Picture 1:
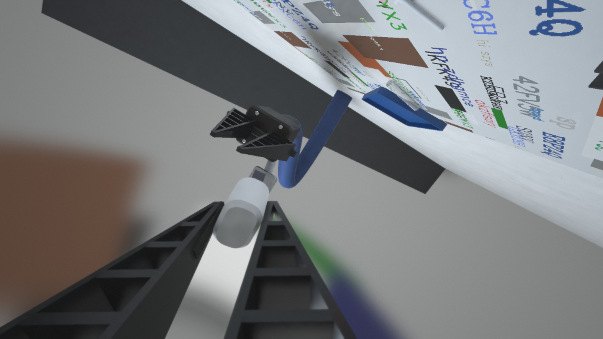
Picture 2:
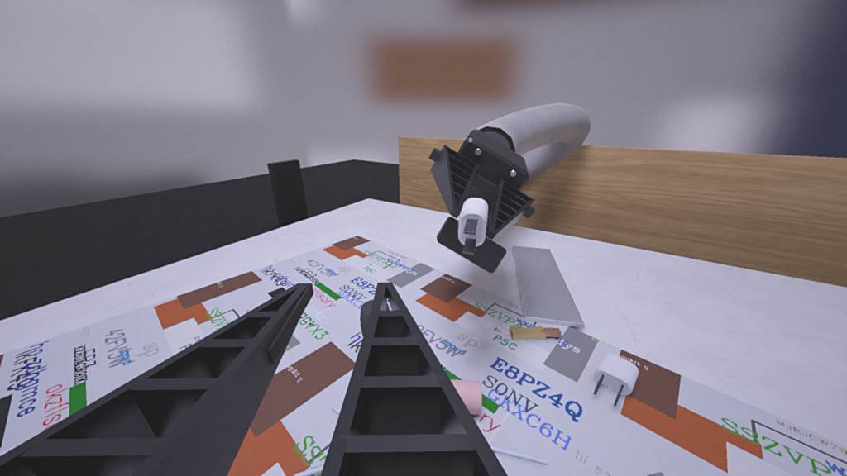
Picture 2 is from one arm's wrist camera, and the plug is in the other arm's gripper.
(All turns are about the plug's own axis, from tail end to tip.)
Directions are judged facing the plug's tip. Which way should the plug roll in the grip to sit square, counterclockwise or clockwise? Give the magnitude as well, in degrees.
clockwise, 29 degrees
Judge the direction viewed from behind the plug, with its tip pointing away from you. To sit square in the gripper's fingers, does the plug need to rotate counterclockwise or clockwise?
counterclockwise
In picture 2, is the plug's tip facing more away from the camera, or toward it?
toward
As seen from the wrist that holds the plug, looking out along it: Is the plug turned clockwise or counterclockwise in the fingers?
clockwise
